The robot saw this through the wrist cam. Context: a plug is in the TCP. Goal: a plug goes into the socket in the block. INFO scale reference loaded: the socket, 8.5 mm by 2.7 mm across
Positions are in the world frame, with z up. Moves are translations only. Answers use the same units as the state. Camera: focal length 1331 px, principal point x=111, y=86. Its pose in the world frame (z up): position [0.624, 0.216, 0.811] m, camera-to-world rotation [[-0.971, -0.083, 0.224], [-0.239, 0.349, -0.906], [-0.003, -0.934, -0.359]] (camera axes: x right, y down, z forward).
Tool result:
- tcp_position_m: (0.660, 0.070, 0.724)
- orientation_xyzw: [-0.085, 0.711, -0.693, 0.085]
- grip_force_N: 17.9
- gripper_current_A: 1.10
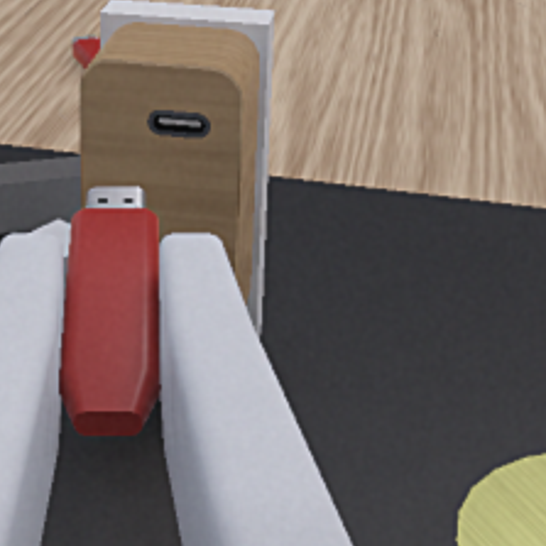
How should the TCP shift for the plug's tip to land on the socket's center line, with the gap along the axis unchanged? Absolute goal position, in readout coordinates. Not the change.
(0.656, 0.070, 0.724)
